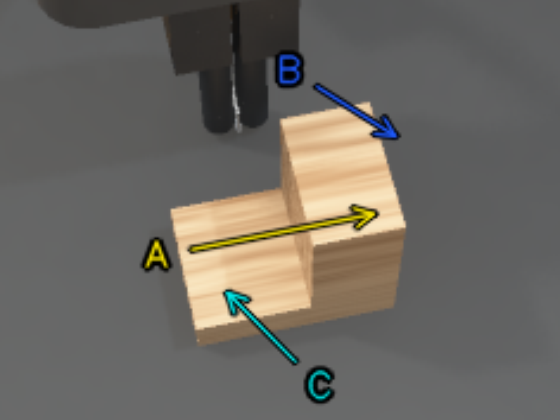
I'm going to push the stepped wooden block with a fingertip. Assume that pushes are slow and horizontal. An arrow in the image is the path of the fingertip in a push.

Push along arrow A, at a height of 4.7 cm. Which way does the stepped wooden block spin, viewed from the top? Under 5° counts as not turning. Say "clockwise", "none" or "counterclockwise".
counterclockwise
